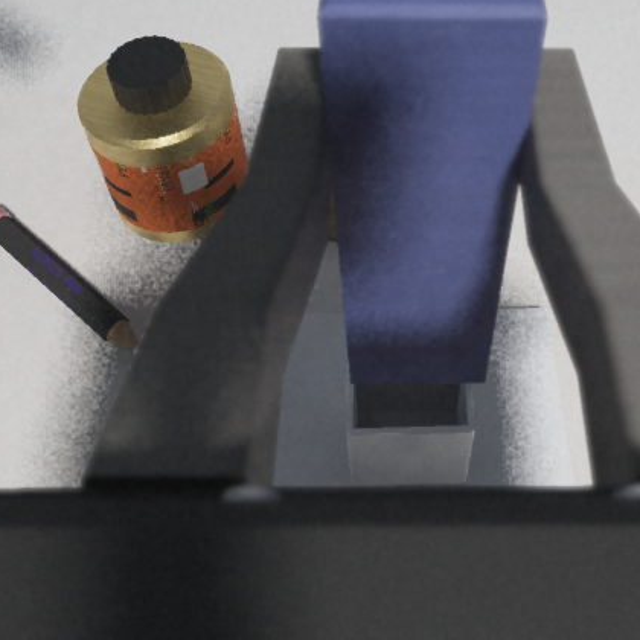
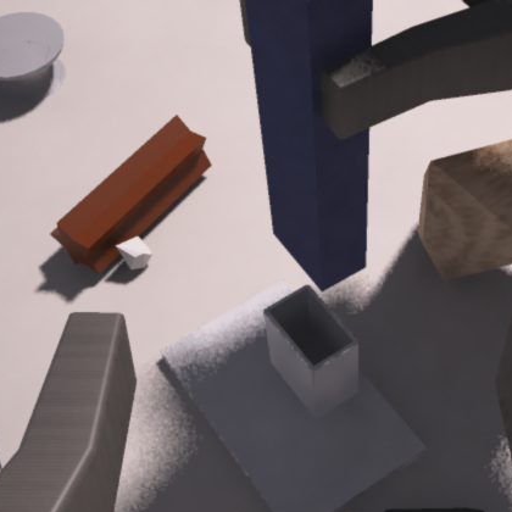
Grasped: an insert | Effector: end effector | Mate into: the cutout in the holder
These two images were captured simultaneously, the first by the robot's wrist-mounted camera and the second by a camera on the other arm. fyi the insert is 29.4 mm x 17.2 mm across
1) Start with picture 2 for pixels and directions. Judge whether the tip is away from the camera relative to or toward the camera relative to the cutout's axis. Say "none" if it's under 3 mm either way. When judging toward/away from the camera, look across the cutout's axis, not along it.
Away
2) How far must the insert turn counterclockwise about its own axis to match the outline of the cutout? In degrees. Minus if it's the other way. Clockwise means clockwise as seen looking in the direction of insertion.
1
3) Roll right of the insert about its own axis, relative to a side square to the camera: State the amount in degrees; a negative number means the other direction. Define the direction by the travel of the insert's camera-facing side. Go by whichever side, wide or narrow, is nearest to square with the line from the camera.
31
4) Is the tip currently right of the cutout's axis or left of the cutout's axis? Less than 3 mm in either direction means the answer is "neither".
Right
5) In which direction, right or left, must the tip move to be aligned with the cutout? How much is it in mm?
4.6 mm left
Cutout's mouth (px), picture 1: [409, 393]
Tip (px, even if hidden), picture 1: [417, 349]
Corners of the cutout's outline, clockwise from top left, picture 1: [353, 363], [463, 360], [468, 425], [352, 428]
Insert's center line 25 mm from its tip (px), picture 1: [419, 291]
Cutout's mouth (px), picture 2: [310, 325]
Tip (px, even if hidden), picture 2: [319, 252]
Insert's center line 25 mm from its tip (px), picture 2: [316, 201]
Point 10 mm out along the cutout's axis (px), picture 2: [309, 310]
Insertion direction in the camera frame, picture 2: [0.05, 0.52, 0.85]
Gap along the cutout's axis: 36.9 mm
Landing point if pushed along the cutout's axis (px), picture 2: [322, 315]
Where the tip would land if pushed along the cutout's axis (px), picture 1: [414, 416]
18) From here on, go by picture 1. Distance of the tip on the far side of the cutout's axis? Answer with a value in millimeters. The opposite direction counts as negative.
-6.0
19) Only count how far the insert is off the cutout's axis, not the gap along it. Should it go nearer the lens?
No
